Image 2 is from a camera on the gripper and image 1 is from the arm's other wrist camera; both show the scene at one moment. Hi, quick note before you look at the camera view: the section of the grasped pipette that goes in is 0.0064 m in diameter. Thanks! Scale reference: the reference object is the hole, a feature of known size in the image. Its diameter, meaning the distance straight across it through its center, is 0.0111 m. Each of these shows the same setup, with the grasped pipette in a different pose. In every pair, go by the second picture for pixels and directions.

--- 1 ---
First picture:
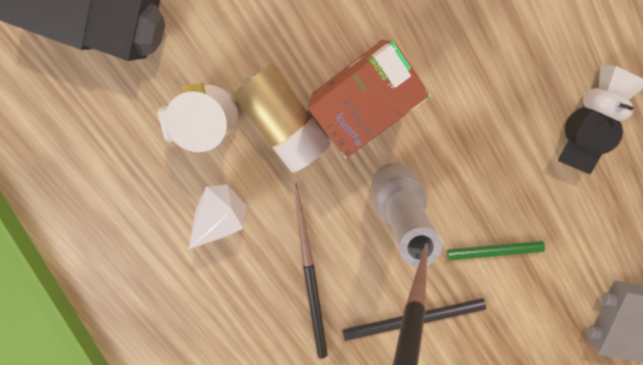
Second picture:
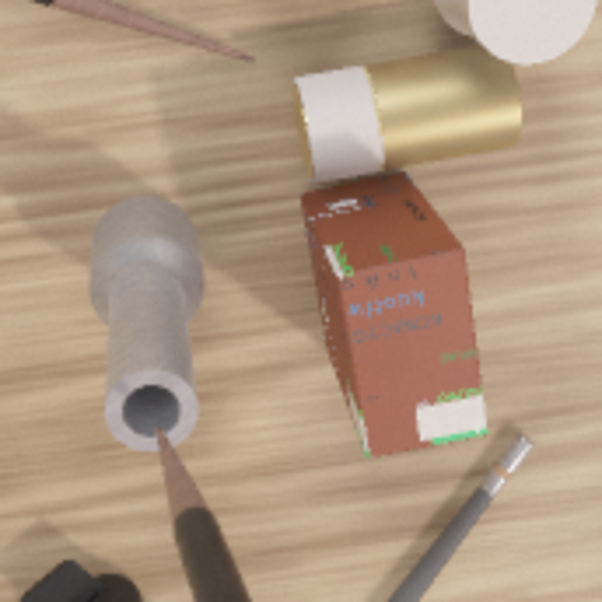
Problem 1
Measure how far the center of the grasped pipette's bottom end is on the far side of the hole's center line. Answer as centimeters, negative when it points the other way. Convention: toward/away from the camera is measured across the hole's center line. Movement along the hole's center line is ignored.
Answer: +0.3
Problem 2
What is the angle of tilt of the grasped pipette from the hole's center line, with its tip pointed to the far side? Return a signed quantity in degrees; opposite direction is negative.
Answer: +13
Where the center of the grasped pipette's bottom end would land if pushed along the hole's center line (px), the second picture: (158, 423)
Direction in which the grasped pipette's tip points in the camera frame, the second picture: [-0.14, -0.11, 0.98]

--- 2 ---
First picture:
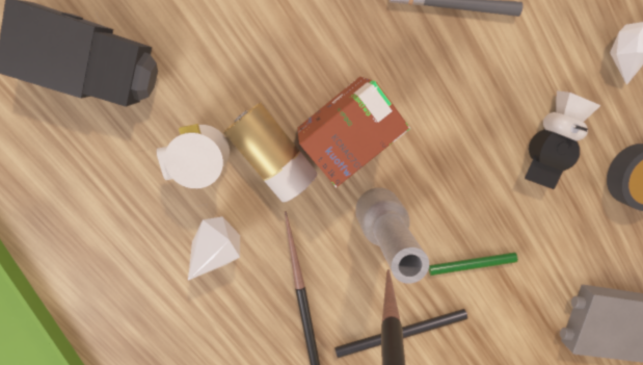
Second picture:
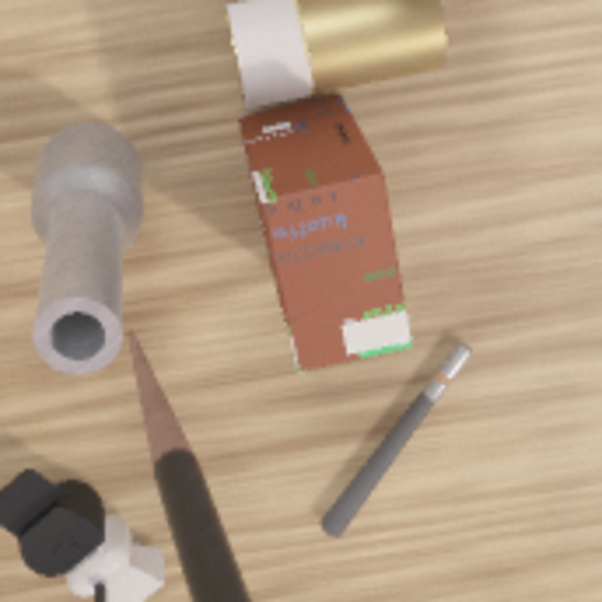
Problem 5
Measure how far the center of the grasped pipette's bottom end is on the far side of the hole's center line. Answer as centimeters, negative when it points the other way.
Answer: -1.0
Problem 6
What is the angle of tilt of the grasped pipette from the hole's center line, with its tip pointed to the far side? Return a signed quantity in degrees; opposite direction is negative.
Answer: +8
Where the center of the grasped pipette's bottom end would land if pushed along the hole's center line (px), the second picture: (129, 291)
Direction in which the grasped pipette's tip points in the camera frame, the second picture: [-0.19, -0.30, 0.94]

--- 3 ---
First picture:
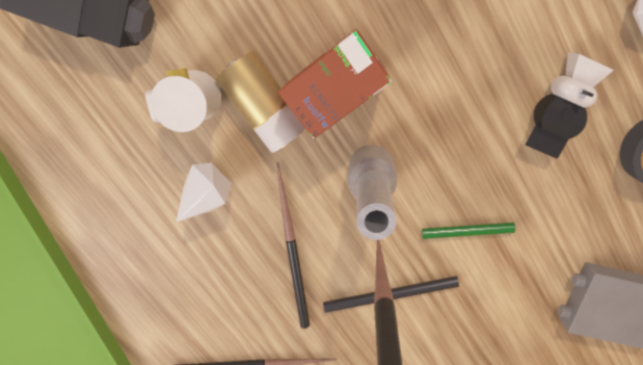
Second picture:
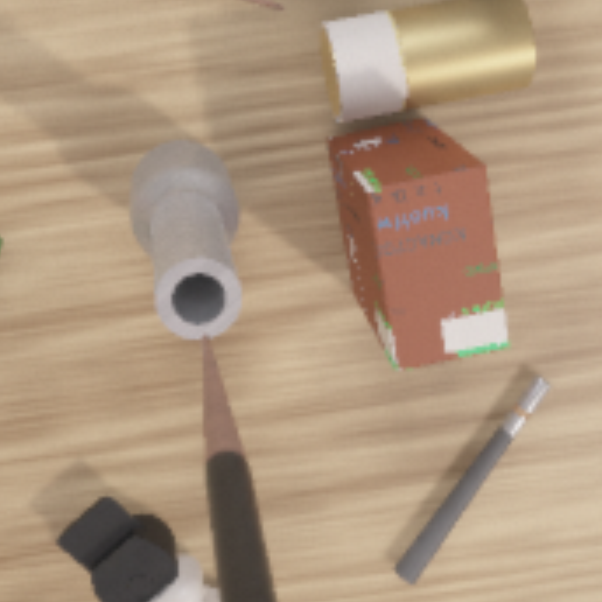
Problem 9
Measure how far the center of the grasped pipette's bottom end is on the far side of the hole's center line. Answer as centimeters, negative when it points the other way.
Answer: 0.0
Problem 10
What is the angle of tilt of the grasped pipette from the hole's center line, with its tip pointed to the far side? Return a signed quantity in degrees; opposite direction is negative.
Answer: 0
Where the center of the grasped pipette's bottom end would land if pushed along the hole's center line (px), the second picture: (198, 298)
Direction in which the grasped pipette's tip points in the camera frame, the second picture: [-0.06, -0.29, 0.96]

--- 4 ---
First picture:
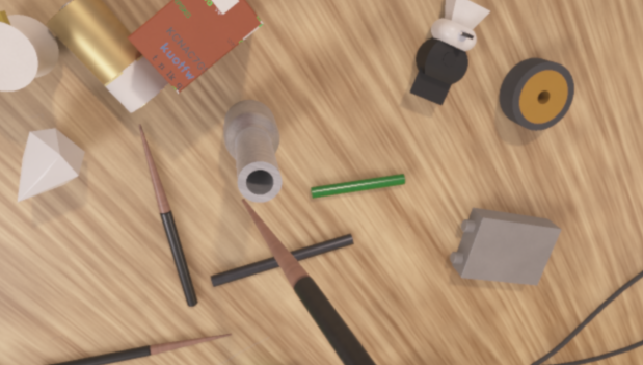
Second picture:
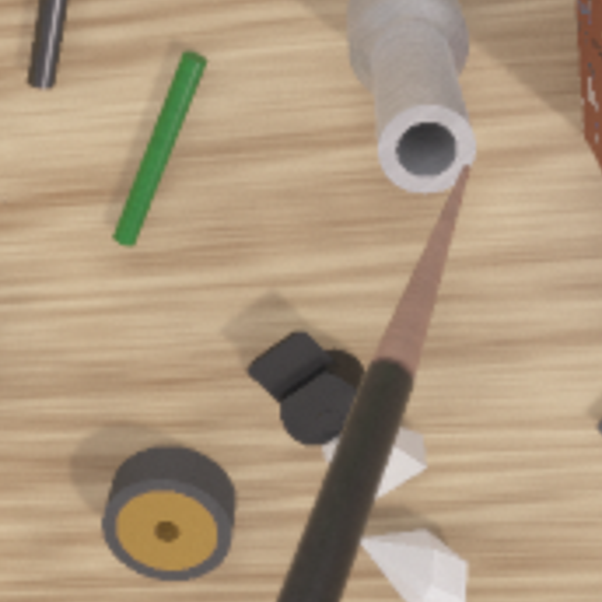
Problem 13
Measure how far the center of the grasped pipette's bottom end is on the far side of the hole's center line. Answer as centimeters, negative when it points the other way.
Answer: -0.4
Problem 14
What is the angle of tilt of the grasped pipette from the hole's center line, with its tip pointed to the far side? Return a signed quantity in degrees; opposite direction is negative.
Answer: -7
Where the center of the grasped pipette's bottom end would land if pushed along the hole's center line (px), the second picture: (455, 121)
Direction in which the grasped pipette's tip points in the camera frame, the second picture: [0.37, -0.59, 0.72]

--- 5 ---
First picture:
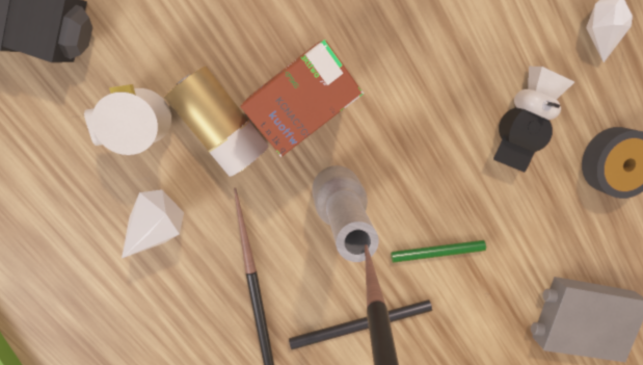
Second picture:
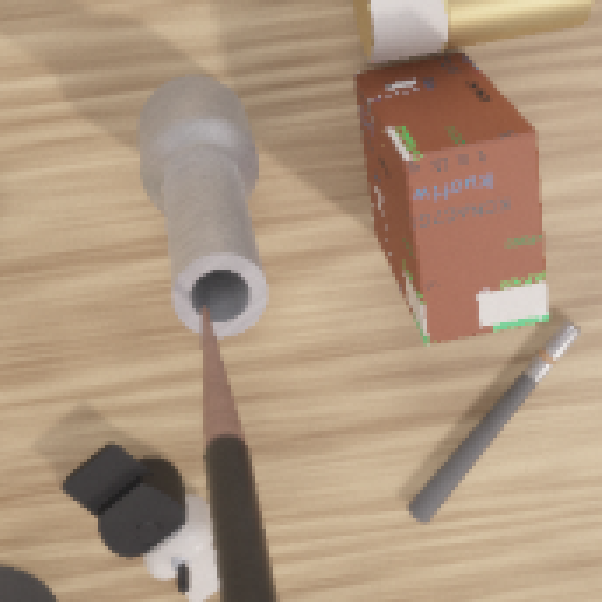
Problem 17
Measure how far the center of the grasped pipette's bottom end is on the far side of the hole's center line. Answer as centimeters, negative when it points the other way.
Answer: +0.2
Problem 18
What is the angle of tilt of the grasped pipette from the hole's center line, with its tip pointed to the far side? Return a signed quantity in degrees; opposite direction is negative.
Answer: +6
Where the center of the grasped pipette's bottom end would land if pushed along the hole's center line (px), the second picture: (204, 307)
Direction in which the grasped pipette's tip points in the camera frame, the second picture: [-0.06, -0.34, 0.94]
